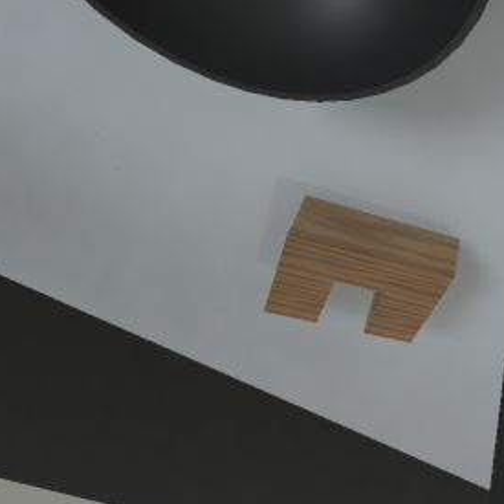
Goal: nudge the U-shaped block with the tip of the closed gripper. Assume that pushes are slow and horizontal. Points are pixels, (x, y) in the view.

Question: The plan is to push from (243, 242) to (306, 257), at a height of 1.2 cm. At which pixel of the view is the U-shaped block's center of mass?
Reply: (364, 271)

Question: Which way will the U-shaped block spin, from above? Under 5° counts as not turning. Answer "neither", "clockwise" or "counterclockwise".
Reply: neither
